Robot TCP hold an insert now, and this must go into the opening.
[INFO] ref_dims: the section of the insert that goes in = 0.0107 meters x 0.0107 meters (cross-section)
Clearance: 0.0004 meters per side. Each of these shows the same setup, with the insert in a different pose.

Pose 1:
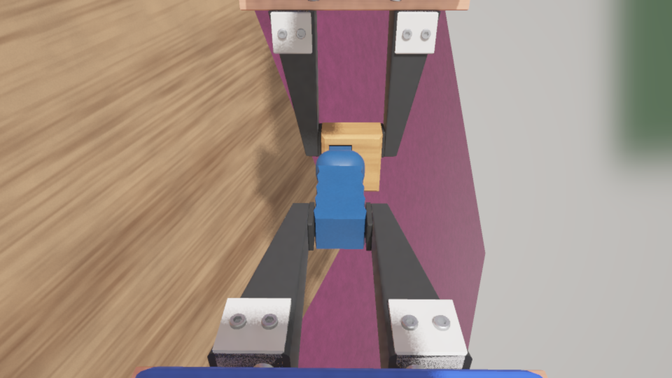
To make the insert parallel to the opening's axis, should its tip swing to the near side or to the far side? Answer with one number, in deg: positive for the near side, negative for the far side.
0
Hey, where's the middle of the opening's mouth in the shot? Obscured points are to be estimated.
(340, 155)

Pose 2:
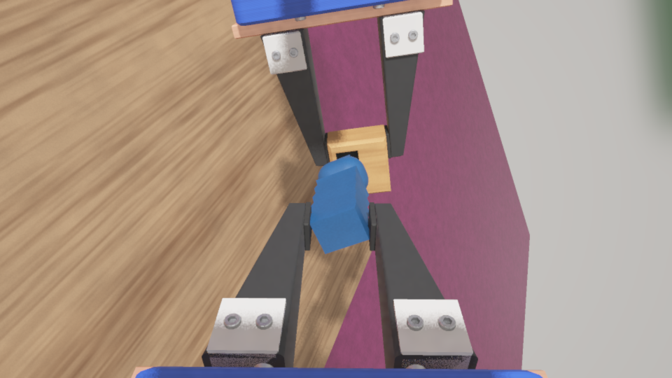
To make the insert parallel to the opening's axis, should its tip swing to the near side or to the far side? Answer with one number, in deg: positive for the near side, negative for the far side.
7
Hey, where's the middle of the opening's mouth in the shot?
(348, 161)

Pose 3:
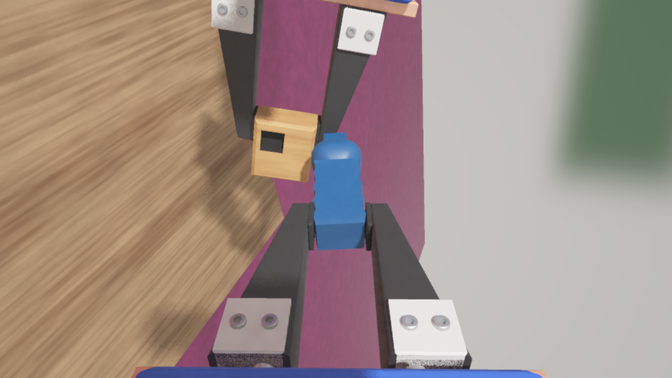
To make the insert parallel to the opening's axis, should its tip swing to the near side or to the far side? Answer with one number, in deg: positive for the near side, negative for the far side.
-5
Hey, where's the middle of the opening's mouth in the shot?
(272, 142)

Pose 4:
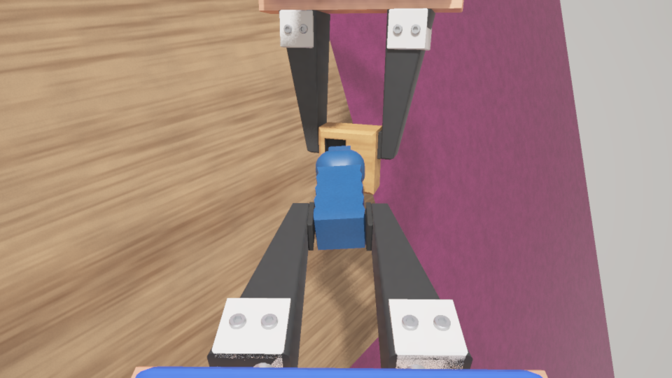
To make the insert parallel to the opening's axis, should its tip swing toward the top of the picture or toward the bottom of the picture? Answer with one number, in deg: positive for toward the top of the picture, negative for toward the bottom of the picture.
-13
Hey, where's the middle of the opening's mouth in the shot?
(335, 149)

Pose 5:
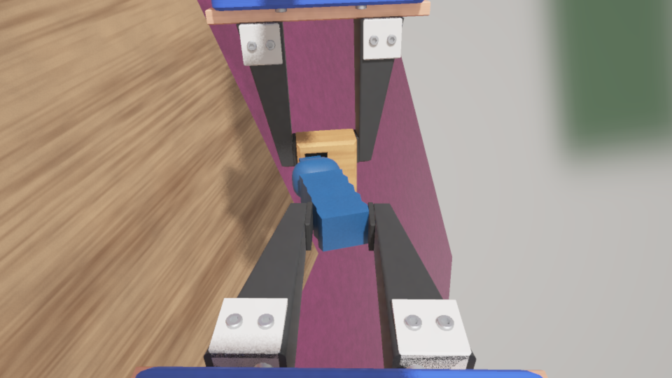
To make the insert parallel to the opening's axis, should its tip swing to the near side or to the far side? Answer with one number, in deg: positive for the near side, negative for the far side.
3
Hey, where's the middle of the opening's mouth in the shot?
(316, 163)

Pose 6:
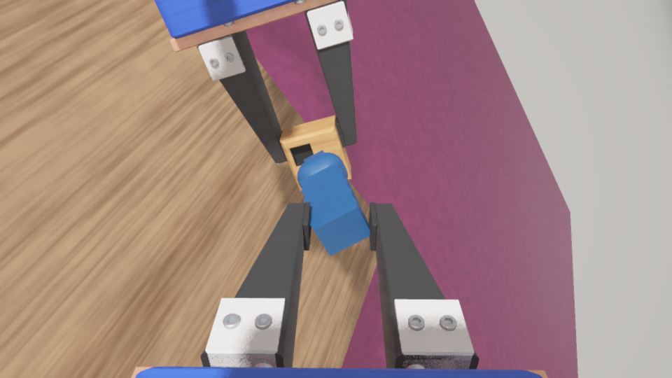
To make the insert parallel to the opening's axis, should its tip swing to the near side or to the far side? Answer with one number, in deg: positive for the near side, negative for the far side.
6
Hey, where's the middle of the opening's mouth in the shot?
(302, 155)

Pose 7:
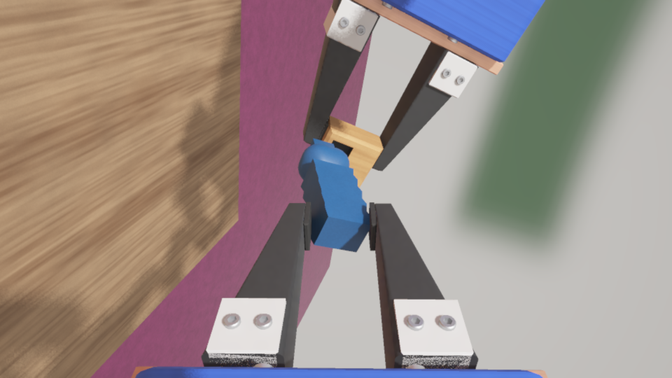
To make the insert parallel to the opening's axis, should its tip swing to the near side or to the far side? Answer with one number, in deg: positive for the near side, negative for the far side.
-3
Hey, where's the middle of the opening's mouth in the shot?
(338, 153)

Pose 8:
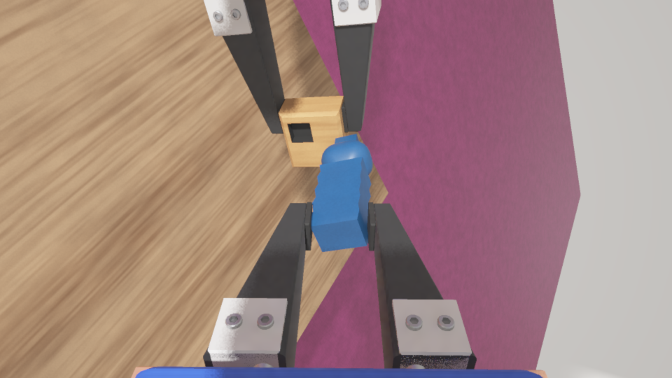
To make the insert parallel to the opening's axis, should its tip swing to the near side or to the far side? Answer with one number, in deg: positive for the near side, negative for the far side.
3
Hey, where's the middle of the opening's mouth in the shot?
(300, 133)
